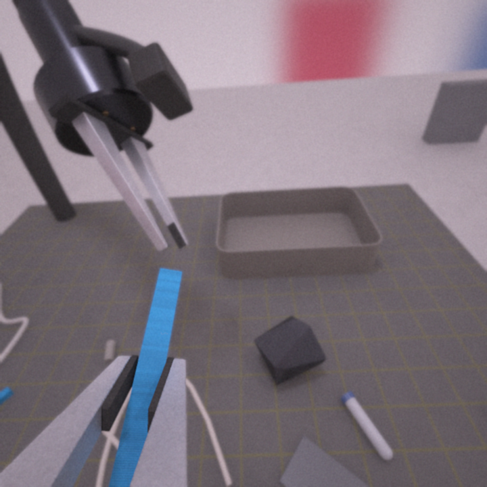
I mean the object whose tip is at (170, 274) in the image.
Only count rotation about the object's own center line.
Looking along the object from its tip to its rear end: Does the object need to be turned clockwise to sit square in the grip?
yes
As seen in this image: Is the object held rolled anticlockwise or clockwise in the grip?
clockwise
